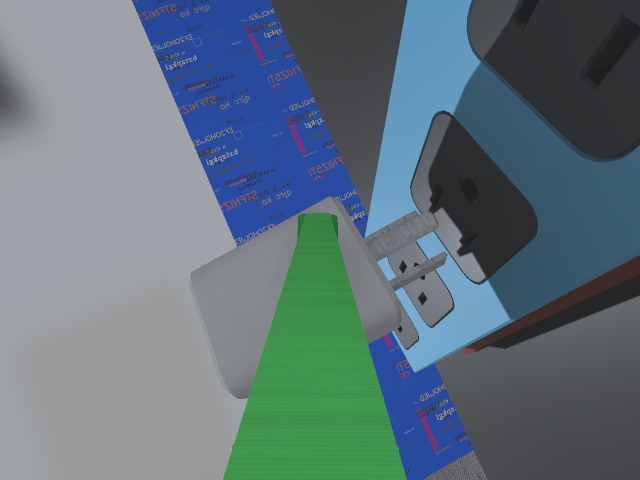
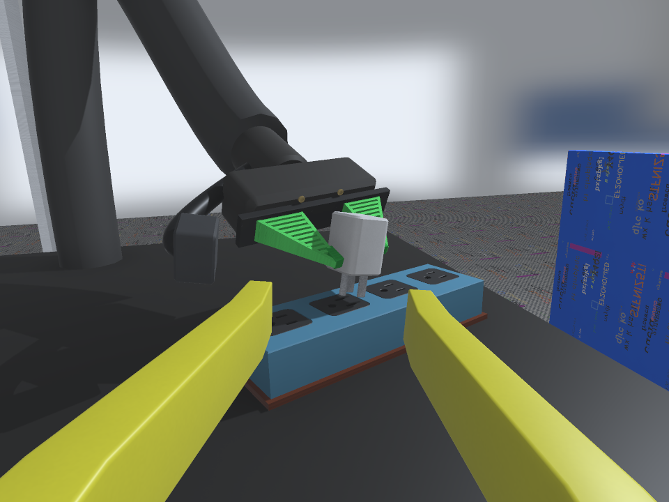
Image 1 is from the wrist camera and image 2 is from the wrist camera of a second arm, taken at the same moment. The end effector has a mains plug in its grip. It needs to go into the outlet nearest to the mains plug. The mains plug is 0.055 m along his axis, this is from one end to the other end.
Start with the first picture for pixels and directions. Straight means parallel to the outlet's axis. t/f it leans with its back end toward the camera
false

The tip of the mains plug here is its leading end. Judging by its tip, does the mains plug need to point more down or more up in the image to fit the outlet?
down

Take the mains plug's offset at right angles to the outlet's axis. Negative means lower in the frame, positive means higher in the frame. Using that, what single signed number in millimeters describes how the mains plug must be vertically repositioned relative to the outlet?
+2.4 mm

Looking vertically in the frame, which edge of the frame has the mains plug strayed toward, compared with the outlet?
The bottom edge

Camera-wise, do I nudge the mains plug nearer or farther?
nearer

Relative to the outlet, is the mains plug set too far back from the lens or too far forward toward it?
Too far back from the lens, 7.9 mm.

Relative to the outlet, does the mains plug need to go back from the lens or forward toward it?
Forward toward the lens, 7.9 mm.
